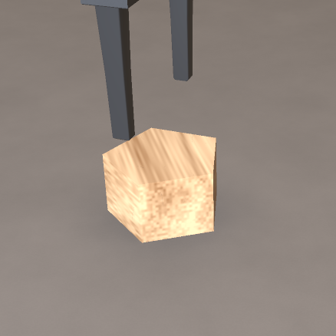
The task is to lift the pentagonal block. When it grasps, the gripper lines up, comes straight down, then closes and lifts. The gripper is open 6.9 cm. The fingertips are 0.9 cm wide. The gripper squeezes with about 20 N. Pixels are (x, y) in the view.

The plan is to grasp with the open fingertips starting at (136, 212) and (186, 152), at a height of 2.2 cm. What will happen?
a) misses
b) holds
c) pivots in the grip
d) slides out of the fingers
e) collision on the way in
b
